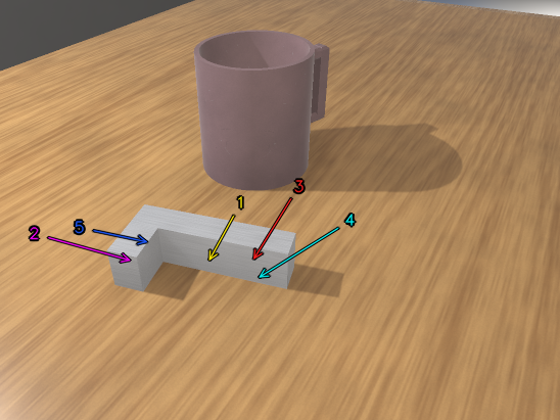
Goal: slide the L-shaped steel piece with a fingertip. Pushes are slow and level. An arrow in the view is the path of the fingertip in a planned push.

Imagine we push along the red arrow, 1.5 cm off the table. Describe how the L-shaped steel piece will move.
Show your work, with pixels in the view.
The push goes from [291, 198] to [254, 258].
In the view, it goes mostly down.
The center of mass is at [196, 247].
The push's line passes right of the center of mass.
Pushing down, right of the center of mass, turns it clockwise.
Answer: It slides, and turns clockwise by about 25° (seen from above).
